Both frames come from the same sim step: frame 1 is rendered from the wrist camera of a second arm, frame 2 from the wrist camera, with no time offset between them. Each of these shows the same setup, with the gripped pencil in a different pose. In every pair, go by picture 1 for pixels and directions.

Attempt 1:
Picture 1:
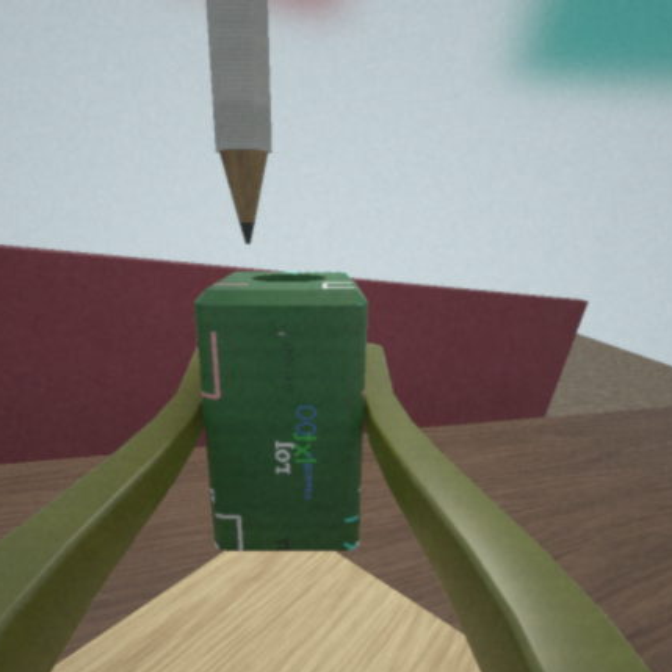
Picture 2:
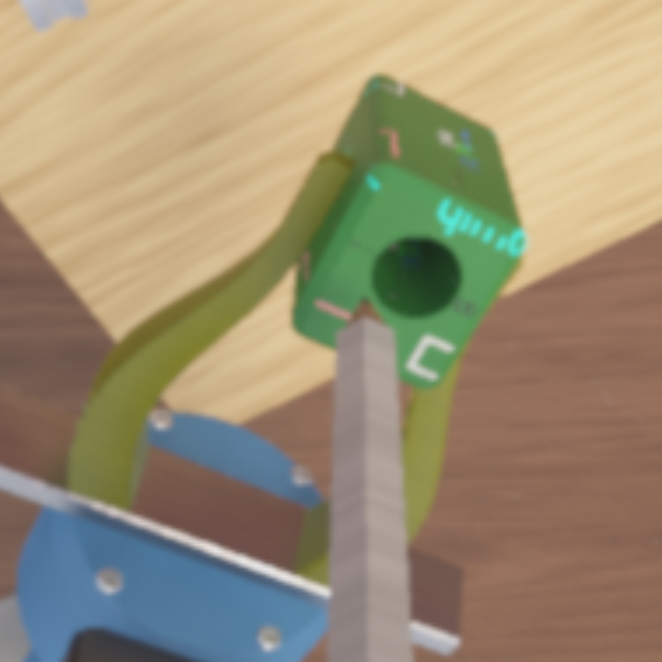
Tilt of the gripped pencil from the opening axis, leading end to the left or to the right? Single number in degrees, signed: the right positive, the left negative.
0.0

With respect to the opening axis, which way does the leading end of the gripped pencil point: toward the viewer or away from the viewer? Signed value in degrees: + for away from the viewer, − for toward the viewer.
0.0

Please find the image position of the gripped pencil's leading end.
(248, 244)

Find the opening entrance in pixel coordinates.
(289, 277)

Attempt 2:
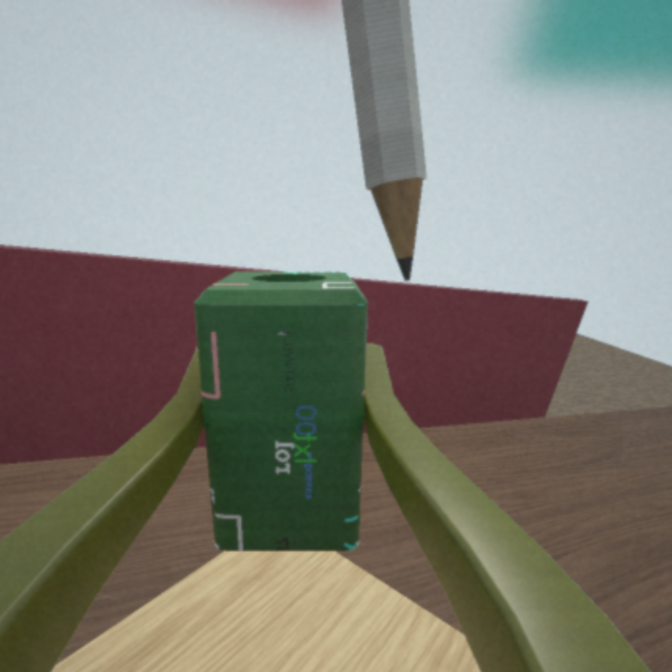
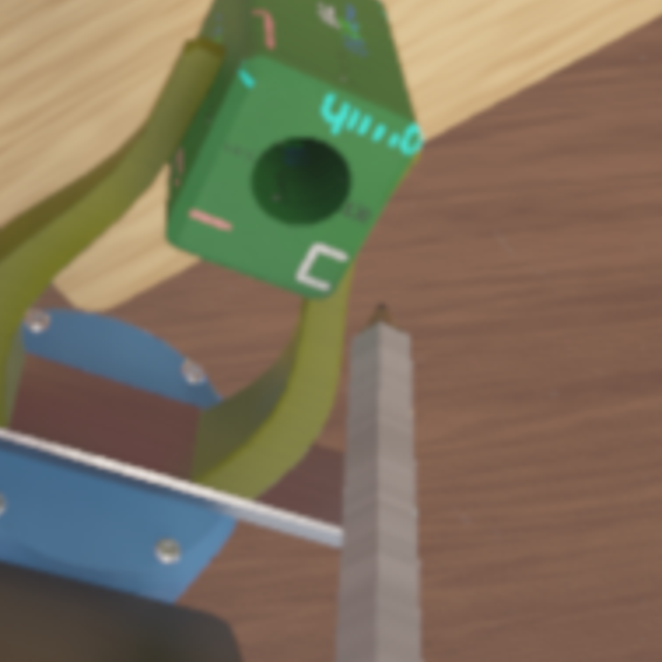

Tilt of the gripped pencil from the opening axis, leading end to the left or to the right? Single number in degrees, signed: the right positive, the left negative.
+9.6

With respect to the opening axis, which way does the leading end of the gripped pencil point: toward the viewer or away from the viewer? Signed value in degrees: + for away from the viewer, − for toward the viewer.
-4.1

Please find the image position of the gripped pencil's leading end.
(407, 280)

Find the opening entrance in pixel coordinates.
(289, 277)

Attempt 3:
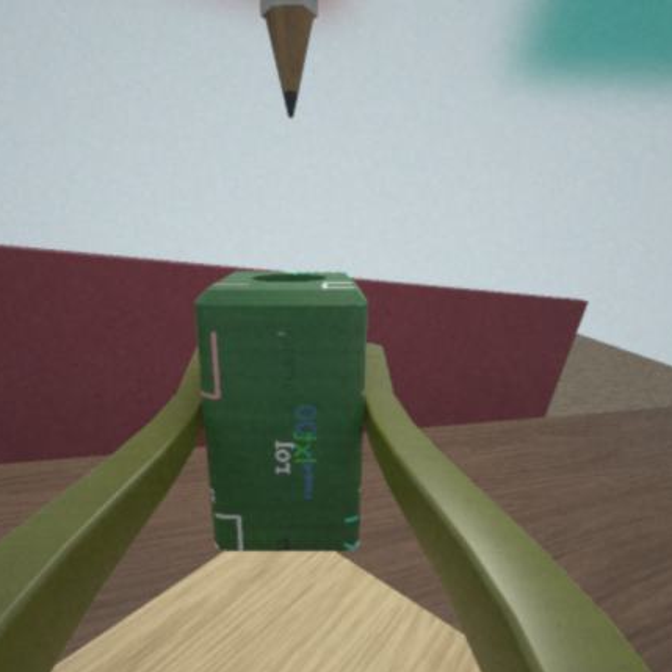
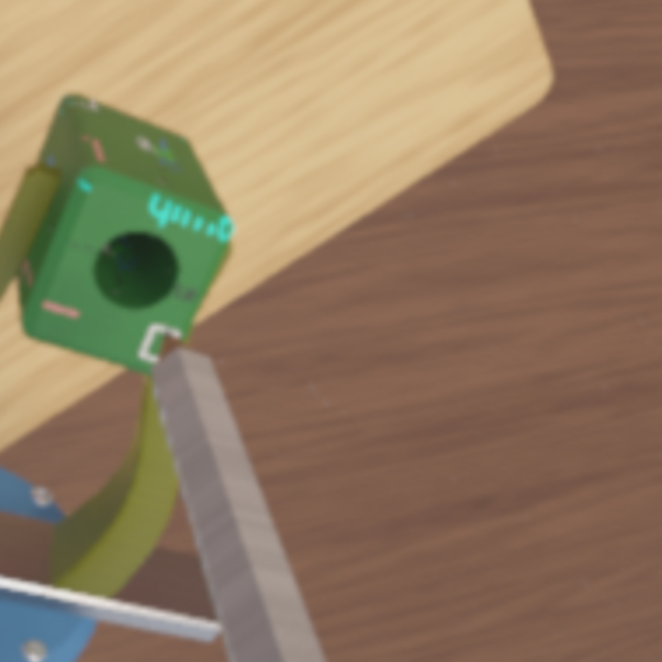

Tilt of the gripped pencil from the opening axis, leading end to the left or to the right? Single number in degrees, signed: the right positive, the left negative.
0.0

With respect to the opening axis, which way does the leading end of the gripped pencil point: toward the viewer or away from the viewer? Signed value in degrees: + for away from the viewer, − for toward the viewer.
0.0

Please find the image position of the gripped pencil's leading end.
(290, 117)

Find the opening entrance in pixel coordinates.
(289, 277)

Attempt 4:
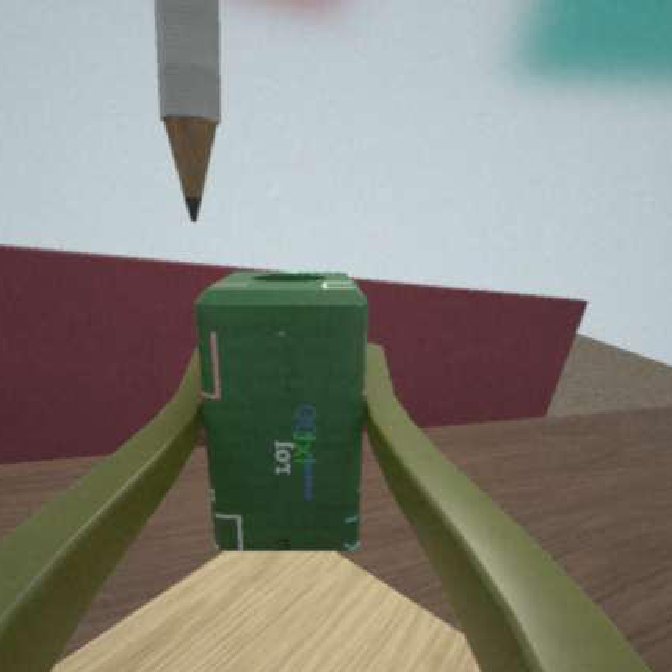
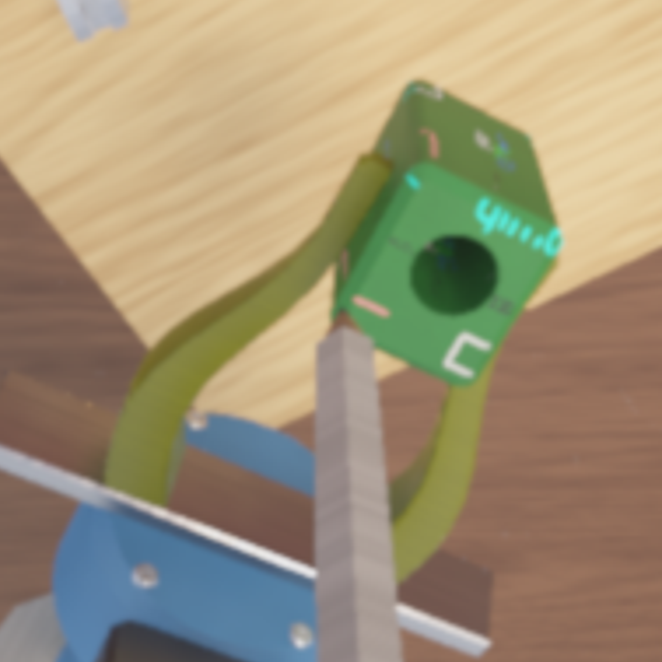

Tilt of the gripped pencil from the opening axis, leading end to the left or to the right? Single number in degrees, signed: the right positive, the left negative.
-2.8

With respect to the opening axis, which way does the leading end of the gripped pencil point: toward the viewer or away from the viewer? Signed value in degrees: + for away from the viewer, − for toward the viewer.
-1.0

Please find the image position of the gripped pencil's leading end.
(193, 222)

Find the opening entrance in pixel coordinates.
(289, 277)

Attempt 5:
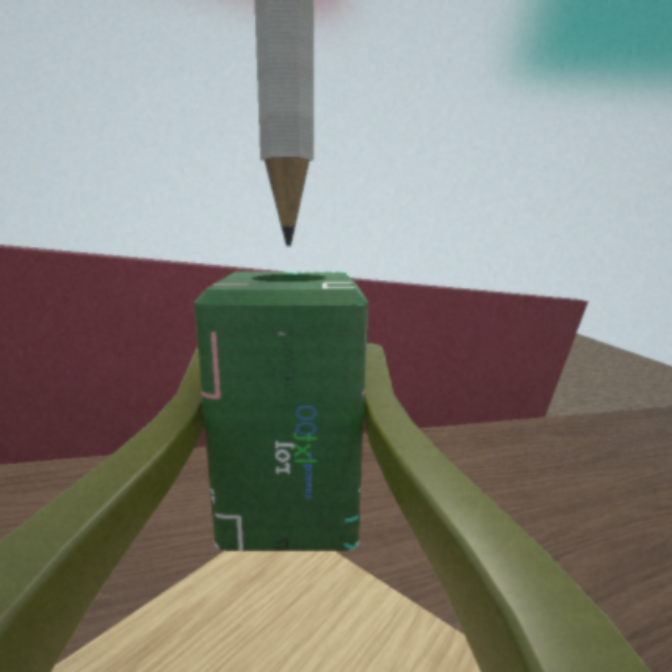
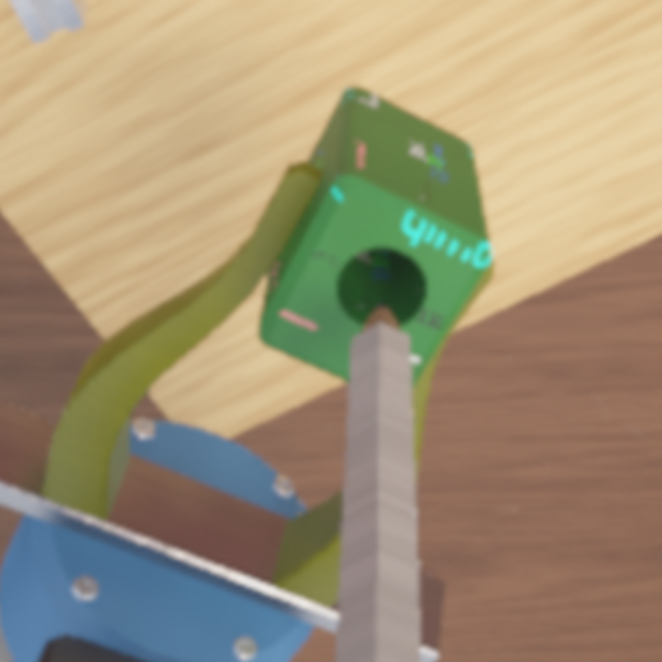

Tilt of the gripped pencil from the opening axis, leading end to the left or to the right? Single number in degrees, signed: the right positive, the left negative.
0.0

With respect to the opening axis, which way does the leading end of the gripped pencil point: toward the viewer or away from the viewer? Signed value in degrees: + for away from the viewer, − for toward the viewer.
0.0

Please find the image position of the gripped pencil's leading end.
(288, 246)

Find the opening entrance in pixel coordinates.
(289, 277)

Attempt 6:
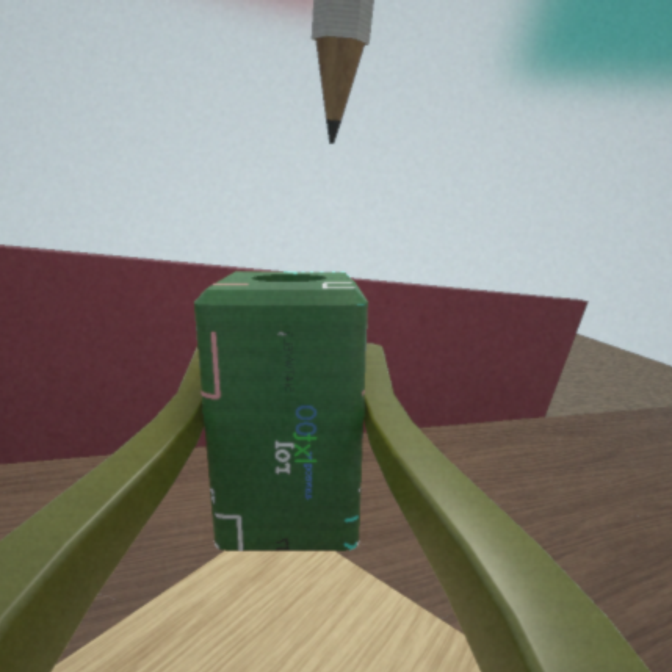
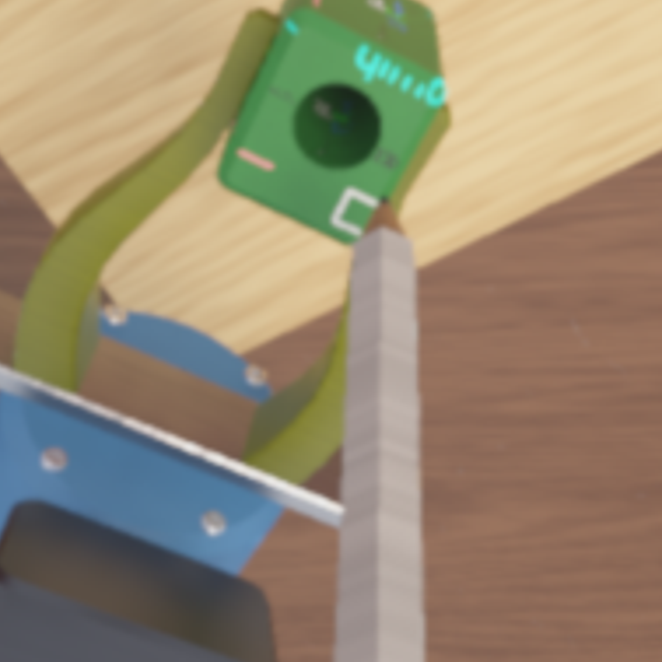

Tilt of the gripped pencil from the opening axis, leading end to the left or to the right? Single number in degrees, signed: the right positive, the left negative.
-4.4

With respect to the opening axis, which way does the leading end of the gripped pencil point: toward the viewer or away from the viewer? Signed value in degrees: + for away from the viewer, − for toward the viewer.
+9.3

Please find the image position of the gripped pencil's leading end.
(331, 143)

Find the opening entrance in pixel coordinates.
(289, 277)
